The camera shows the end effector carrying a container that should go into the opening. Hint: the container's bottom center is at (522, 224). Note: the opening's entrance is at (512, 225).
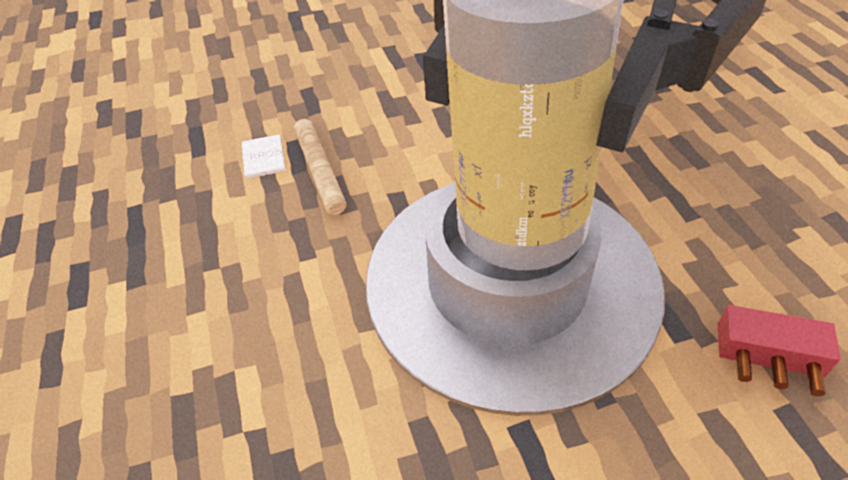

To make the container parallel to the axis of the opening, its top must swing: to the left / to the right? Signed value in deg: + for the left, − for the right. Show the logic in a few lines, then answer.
Bottom at (522, 224)
50 mm back along its center line: (526, 116)
If it were straight, that would be at (533, 118)
The difference has a component of 7.0 px to the left
At about 3.14 px/mm, that's 7.0 / 3.14 = 2.2 mm
Its top leans asin(2.2 / 50) = 3° that way, so its bottom points to the right
So: -3

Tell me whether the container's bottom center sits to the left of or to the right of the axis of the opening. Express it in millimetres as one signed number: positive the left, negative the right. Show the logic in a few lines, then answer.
Bottom at (522, 224), opening at (512, 225)
Gap along the axis ≈ 1.2 mm
Pushed straight in, it lands at (522, 226)
Its miss has a component of 10.0 px to the right
Scale that way ≈ 2.64 px/mm
Offset = 10.0 / 2.64 = 3.8 mm
So: -3.8

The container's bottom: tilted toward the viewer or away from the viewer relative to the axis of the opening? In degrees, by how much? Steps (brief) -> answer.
Bottom at (522, 224)
50 mm back along its center line: (526, 116)
If it were straight, that would be at (533, 118)
The difference has a component of 1.8 px away from the viewer
At about 1.92 px/mm, that's 1.8 / 1.92 = 0.9 mm
Its top leans asin(0.9 / 50) = 1° that way, so its bottom points toward the viewer
So: 1 deg toward
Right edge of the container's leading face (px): (582, 228)
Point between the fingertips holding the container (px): (521, 103)
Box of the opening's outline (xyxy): [442, 178, 583, 280]
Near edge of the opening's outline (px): (506, 280)
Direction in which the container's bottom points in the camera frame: [0.09, 0.68, 0.73]
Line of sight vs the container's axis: 44 deg
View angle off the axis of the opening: 43 deg
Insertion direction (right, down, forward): [0.04, 0.66, 0.75]
